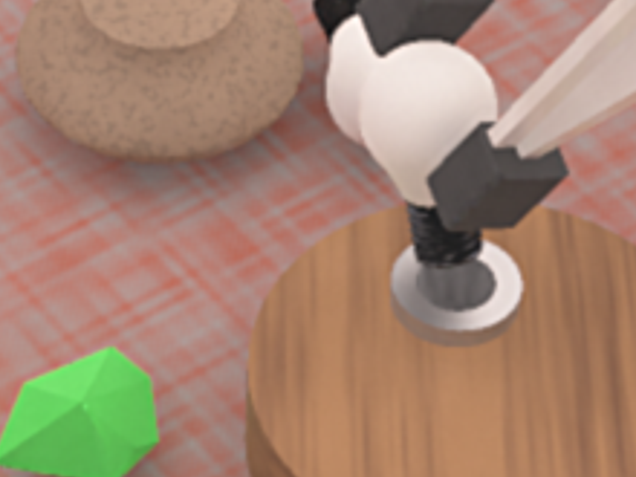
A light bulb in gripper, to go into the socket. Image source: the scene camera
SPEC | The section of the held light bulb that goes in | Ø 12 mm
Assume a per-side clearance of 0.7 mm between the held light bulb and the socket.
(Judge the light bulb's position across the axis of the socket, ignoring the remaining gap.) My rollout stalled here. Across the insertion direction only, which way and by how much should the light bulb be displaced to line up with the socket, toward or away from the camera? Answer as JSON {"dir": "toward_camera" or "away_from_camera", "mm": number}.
{"dir": "toward_camera", "mm": 3.4}
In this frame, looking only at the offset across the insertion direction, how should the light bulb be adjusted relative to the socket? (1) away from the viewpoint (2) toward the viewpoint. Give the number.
2
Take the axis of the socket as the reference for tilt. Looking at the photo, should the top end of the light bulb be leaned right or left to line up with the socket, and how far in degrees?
Right, 13°
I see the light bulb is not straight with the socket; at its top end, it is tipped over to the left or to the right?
It is tipped to the left.
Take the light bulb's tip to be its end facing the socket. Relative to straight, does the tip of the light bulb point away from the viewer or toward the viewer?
toward
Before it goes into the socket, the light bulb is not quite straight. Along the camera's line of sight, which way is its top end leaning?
Away from the camera
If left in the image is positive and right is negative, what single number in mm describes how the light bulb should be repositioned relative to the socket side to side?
-1.7 mm
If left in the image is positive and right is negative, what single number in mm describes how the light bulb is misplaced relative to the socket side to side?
+1.7 mm
